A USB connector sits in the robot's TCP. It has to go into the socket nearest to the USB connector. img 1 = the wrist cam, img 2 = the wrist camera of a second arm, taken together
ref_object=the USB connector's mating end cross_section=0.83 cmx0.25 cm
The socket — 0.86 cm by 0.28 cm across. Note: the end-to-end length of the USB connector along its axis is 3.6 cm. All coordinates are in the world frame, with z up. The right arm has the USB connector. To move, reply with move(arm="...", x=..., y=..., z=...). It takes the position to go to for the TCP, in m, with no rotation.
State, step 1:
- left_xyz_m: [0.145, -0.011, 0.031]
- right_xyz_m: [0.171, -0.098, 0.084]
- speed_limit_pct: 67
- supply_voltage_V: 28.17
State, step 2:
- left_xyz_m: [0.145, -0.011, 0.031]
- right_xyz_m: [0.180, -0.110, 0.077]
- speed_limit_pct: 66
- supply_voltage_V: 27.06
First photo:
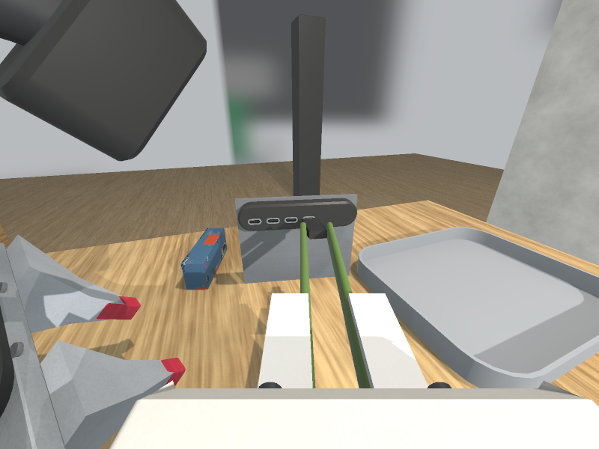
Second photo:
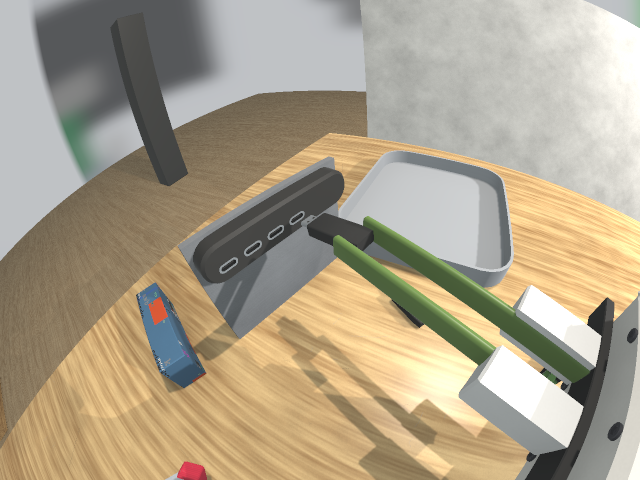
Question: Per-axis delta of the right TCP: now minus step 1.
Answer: [0.009, -0.012, -0.007]

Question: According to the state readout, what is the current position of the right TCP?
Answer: [0.180, -0.110, 0.077]
